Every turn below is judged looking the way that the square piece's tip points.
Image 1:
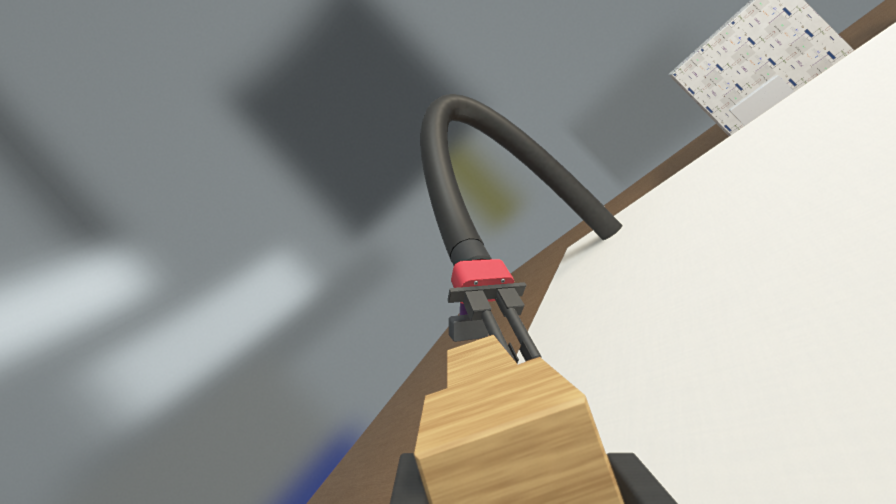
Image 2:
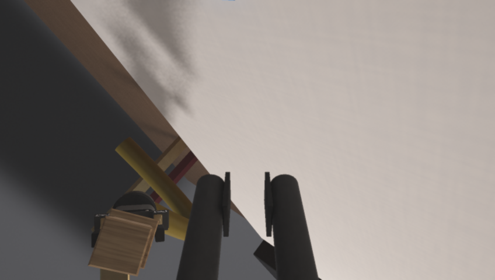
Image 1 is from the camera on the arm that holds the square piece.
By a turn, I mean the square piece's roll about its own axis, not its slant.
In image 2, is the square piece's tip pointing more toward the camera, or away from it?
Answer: Toward
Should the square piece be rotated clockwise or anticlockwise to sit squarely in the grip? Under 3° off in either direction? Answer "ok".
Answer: Clockwise
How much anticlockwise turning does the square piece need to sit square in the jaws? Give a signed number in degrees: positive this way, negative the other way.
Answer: -18
